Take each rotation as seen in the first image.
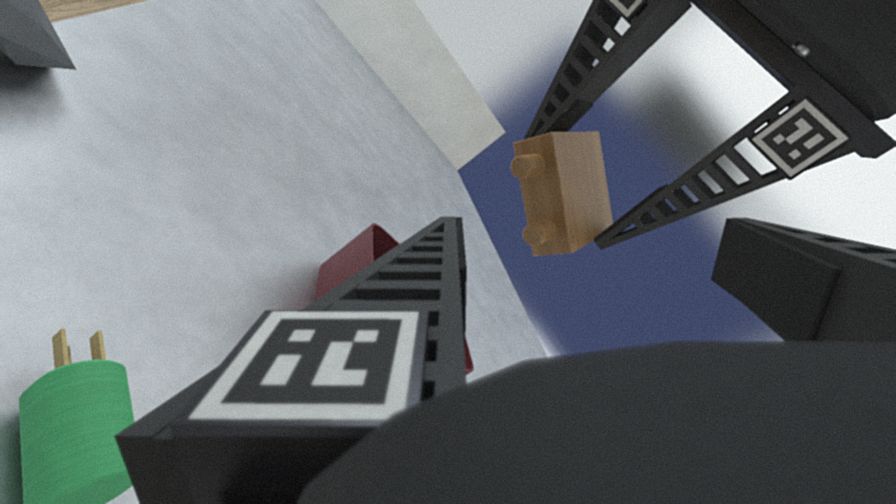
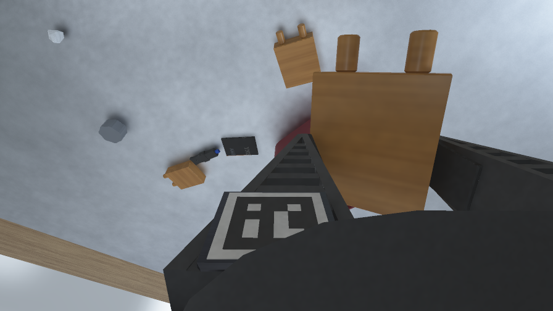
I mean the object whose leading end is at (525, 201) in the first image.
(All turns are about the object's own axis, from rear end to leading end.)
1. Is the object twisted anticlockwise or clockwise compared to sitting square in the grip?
Clockwise
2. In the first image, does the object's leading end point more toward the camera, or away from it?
Toward
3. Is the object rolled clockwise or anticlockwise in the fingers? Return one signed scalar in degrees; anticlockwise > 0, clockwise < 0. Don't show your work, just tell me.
-32
